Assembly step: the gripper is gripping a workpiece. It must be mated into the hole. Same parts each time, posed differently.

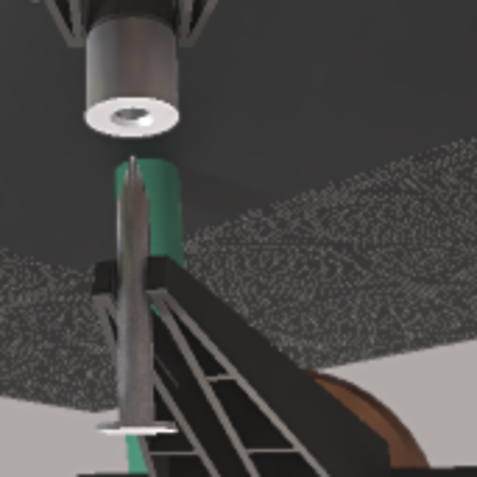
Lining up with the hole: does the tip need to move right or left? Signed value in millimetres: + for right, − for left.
0.0
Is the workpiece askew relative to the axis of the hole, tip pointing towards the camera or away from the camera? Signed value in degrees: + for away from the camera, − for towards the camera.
0
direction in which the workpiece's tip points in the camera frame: [-0.01, -0.89, 0.46]

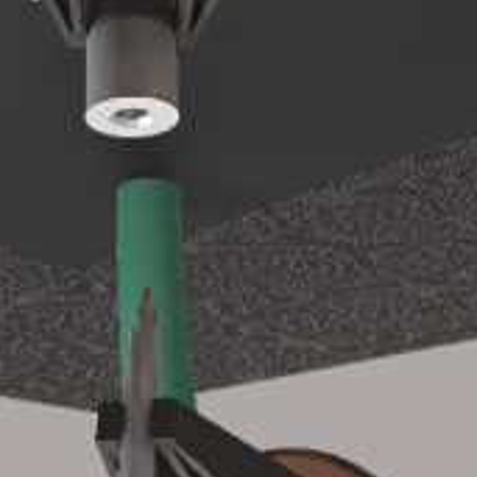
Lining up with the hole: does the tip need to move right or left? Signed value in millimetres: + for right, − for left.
-2.2
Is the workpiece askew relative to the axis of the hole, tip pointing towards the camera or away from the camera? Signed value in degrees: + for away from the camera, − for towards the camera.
1
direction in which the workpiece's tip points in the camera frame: [0.07, -0.88, 0.48]

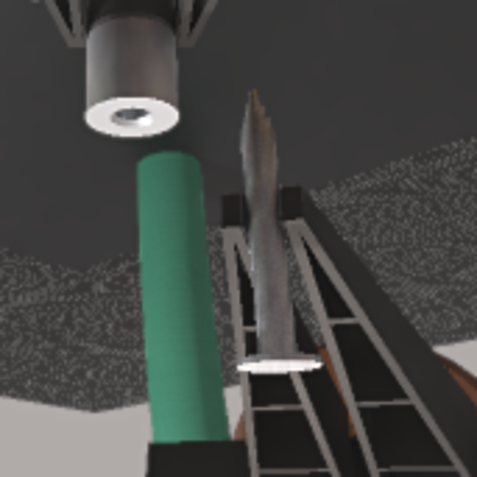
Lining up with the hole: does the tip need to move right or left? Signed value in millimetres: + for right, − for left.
-22.1
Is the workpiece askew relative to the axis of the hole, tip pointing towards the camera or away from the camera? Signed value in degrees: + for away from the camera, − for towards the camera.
0
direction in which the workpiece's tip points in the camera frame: [-0.01, -0.89, 0.46]
